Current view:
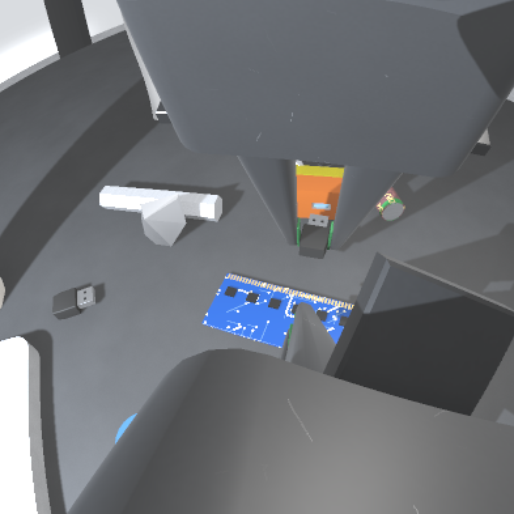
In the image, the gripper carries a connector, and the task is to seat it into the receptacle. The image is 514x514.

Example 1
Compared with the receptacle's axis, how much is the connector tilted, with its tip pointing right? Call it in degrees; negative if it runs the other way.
4.3

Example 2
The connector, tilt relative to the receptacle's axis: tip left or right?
right

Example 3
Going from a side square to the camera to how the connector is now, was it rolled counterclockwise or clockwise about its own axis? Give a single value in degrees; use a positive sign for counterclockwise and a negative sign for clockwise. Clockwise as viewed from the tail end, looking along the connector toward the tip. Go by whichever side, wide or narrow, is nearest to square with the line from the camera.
4.5

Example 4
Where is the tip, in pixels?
(319, 217)

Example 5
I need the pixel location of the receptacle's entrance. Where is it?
(321, 206)

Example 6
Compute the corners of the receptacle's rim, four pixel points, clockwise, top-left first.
(311, 202), (330, 204), (330, 209), (311, 208)

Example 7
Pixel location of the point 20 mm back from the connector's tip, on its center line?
(314, 239)

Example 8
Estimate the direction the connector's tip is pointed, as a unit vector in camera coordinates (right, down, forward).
[0.18, -0.76, 0.63]

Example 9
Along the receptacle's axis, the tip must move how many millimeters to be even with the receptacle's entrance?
10 mm

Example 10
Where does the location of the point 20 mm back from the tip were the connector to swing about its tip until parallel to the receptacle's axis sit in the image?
(316, 240)

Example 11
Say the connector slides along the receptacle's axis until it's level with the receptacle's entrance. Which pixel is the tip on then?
(320, 206)
